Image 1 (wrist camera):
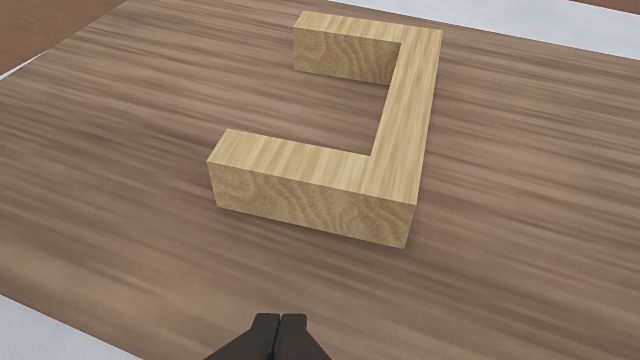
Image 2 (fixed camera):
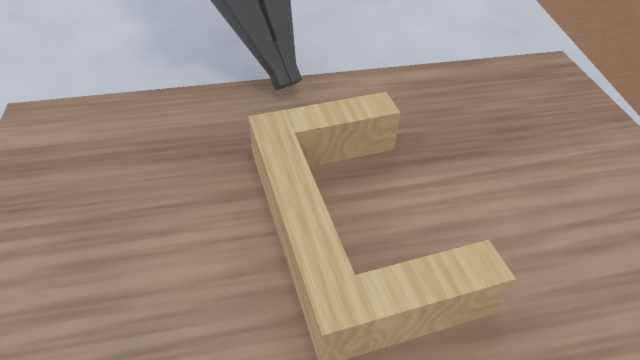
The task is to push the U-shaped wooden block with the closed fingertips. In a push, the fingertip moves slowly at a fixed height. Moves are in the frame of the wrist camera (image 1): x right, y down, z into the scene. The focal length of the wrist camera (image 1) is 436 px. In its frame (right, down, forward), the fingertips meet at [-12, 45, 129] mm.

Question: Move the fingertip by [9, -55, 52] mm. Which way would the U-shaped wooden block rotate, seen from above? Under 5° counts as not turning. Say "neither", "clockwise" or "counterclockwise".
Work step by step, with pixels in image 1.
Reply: The push goes from [281, 331] to [313, 154].
In image 1, it goes mostly up.
The center of mass is at [365, 111]. Projected to the push's height, it's at [364, 119].
The push's line passes left of the center of mass.
Pushing up, left of the center of mass, turns it clockwise.
Answer: clockwise
